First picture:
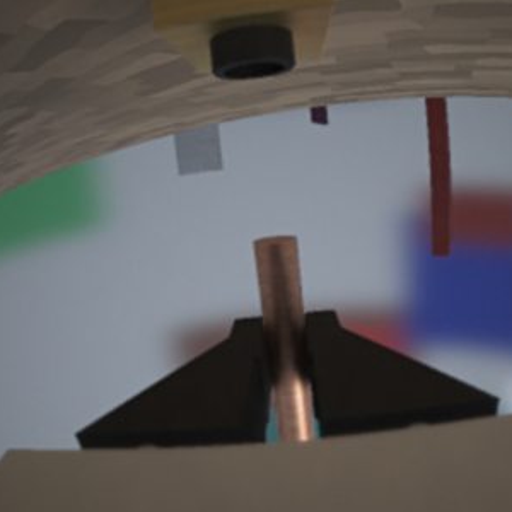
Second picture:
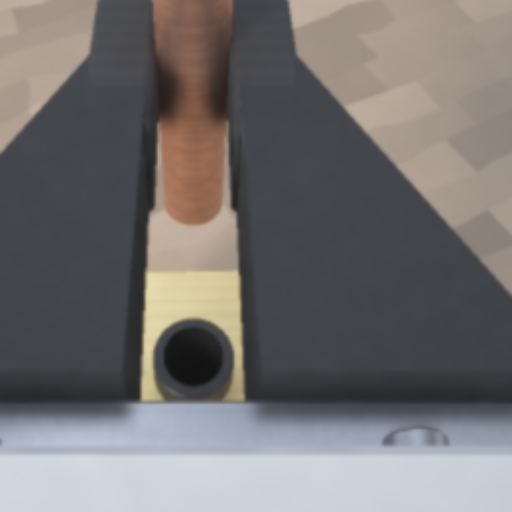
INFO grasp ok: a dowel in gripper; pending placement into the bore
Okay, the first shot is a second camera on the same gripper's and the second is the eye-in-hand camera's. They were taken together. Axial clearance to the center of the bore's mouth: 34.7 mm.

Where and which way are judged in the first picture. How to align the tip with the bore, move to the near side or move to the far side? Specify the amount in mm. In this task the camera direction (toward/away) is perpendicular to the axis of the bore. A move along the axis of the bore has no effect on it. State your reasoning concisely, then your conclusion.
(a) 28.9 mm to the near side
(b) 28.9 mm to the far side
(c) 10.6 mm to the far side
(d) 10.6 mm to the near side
The first picture: tip at (274, 239), bore at (254, 70)
The second picture: tip at (193, 200), bore at (193, 355)
Let g be the gap along the axis, d the offset away from the first picture's camera, and s the offset to the right in the first picture
s ≈ 0.5 mm
In the first picture it looks 36.2 mm out along the axis: 0.97 g + 0.25 d = 36.2
In the second picture it looks 23.6 mm out along the axis: 0.4 g + 0.92 d + 0.05 s = 23.6
Solving: g = 34.6 mm, d = 10.6 mm
So: d
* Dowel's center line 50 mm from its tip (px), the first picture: (295, 429)
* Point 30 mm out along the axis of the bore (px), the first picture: (270, 224)
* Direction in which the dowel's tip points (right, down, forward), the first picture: [-0.10, -0.91, -0.40]
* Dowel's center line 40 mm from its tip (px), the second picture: (192, 11)
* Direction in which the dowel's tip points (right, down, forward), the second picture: [0.00, 0.70, 0.71]
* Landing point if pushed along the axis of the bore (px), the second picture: (193, 302)
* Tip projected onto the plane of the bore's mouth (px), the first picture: (258, 82)

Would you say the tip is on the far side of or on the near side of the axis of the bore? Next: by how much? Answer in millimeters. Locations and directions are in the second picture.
Far side, 10.7 mm

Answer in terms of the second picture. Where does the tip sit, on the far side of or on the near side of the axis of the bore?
Far side
